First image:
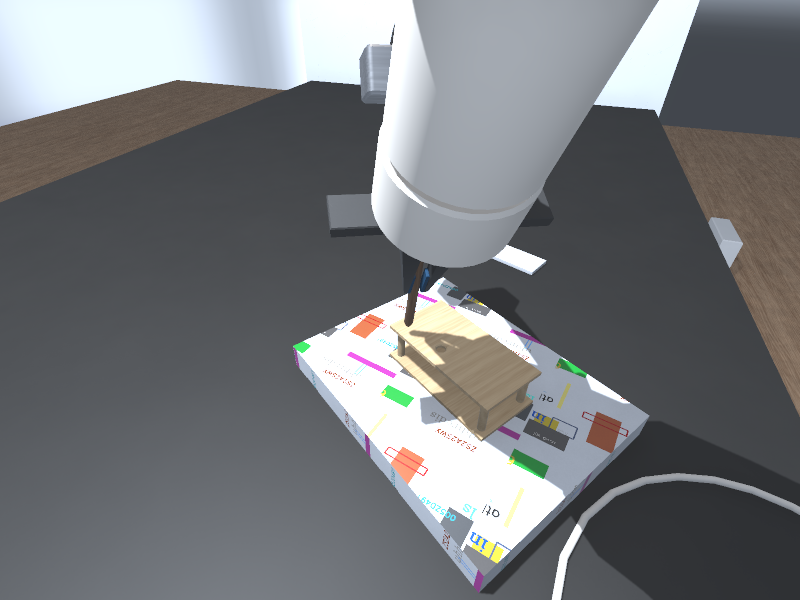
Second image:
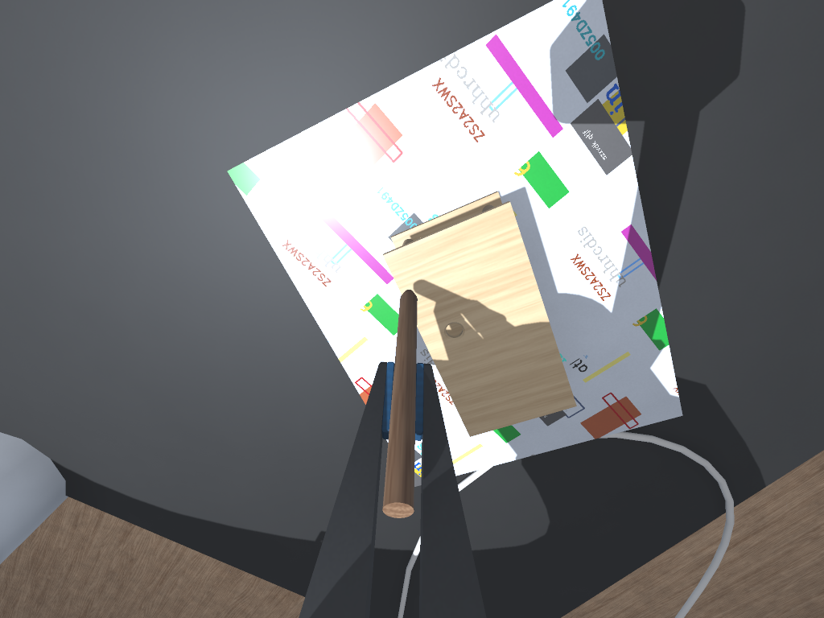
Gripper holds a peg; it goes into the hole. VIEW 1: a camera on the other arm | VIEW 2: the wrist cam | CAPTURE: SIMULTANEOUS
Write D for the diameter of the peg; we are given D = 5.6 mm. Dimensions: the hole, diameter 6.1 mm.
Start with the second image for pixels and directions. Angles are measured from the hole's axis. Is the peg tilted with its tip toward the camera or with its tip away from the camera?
It's tilted 12° with its tip toward the camera.

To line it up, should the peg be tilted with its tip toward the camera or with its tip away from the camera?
Tilt it 12° with its tip away from the camera.

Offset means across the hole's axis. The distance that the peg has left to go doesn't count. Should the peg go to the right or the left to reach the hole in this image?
The right

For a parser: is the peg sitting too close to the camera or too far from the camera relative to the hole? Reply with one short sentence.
It is too close to the camera.

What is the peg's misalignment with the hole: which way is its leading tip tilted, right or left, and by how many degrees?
Left, 2 degrees

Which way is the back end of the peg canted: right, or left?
It's canted right.

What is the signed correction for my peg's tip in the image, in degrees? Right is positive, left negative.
2°
